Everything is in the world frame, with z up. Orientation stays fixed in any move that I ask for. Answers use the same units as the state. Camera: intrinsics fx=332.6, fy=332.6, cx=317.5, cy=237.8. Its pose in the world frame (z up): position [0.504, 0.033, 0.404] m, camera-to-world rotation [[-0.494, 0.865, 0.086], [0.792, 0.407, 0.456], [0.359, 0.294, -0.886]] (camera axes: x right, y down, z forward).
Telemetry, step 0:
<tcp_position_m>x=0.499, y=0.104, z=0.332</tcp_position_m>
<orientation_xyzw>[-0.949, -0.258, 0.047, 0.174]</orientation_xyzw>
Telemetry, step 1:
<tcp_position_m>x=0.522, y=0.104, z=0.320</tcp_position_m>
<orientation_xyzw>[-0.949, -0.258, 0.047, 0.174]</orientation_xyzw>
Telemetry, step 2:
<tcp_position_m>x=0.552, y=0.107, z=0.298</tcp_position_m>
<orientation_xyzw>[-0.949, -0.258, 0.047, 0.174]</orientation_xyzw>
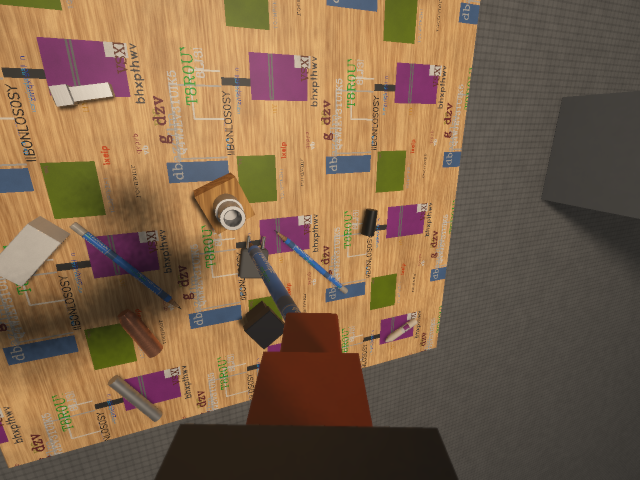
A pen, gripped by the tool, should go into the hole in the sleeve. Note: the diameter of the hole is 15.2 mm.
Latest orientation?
[-0.949, -0.258, 0.047, 0.174]

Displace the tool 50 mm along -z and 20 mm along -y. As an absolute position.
x=0.552, y=0.087, z=0.248

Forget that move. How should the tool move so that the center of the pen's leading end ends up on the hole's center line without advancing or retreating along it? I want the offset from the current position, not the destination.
x=0.001, y=-0.003, z=0.000

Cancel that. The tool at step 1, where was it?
x=0.522, y=0.104, z=0.320
